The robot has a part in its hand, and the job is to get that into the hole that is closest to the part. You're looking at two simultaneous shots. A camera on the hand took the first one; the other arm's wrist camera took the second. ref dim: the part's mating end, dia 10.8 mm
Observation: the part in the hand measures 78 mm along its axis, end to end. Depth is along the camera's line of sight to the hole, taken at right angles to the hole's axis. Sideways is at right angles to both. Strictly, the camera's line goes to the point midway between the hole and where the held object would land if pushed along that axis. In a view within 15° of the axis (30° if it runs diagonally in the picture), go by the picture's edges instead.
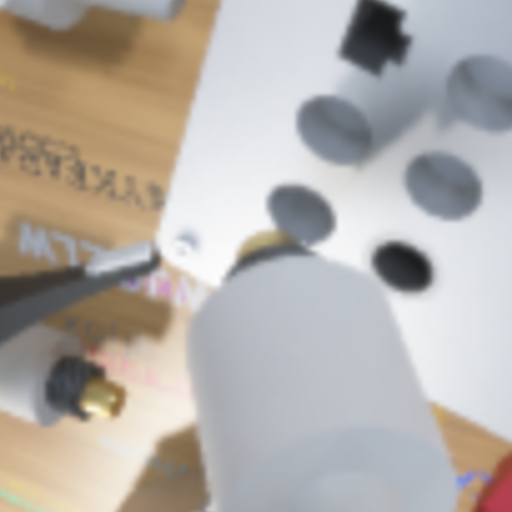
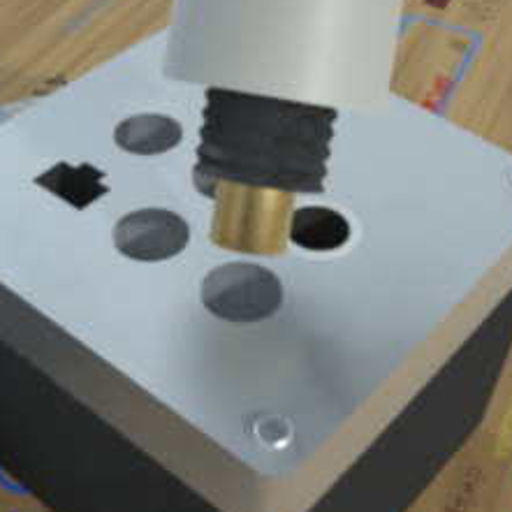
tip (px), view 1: (267, 256)
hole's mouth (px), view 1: (300, 214)
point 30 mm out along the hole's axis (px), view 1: (216, 336)
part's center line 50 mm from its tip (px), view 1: (334, 495)
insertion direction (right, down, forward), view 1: [0.36, -0.55, 0.75]
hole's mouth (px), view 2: (241, 291)
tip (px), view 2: (247, 246)
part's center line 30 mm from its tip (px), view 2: (283, 28)
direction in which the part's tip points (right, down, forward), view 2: [-0.15, 0.92, 0.36]
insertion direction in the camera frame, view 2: [0.03, 0.59, 0.81]
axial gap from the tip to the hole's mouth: 10.4 mm
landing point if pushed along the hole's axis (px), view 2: (244, 298)
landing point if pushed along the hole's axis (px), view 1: (294, 217)
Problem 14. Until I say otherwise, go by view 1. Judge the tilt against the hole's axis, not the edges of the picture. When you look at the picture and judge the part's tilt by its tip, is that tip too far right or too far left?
The tip is too far left.
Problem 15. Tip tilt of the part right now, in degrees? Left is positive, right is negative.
+27°
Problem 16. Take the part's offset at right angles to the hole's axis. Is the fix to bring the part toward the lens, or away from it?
Toward the lens, 1.4 mm.
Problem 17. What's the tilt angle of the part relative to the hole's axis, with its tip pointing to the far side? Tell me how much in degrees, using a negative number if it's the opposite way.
21
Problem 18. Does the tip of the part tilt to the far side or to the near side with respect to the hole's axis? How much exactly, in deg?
far side, 21 degrees
